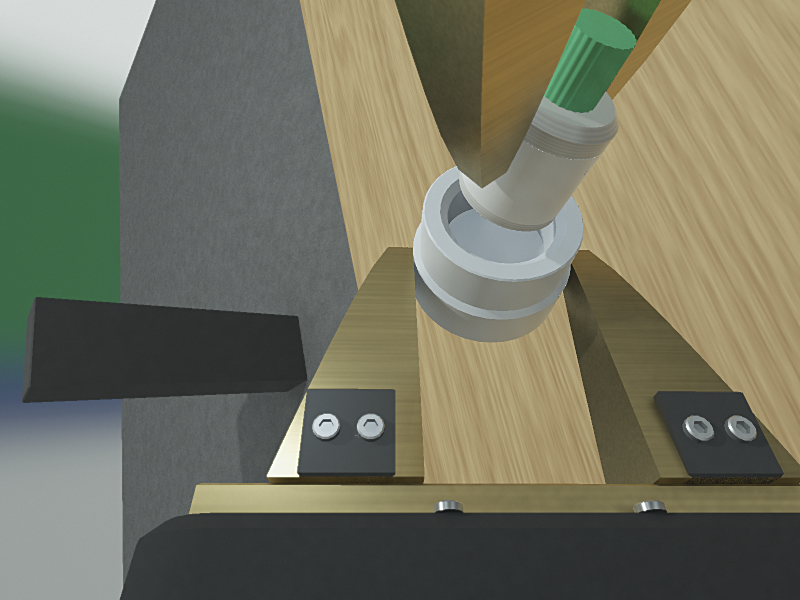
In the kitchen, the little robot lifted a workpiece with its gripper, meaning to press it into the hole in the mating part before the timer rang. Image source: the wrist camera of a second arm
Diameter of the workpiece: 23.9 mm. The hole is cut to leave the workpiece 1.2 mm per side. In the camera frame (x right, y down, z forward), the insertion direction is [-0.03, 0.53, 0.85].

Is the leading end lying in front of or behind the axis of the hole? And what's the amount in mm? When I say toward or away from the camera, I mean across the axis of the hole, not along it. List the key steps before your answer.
Leading end at (505, 197), hole at (503, 213)
Gap along the axis ≈ 4.8 mm
Pushed straight in, it lands at (500, 211)
Its miss has a component of 1.4 px away from the viewer
Scale that way ≈ 3.09 px/mm
Offset = 1.4 / 3.09 = 0.5 mm
So: 0.5 mm behind

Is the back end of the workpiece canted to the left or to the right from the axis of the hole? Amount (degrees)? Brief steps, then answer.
Leading end at (505, 197)
30 mm back along its center line: (573, 80)
If it were straight, that would be at (541, 79)
The difference has a component of 31.2 px to the right
At about 5.64 px/mm, that's 31.2 / 5.64 = 5.5 mm
Its back end leans asin(5.5 / 30) = 11° that way, so its leading end points to the left
So: 11° right

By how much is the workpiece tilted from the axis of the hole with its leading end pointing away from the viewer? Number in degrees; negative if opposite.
-6

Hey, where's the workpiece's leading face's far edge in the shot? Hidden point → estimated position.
(512, 172)

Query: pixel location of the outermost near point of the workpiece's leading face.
(497, 225)

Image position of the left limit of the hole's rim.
(450, 199)

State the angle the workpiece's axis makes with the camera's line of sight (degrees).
52

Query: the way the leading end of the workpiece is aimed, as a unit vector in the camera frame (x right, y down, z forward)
[-0.24, 0.54, 0.80]

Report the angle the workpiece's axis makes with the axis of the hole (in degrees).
12

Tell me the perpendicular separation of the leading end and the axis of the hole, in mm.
0.9
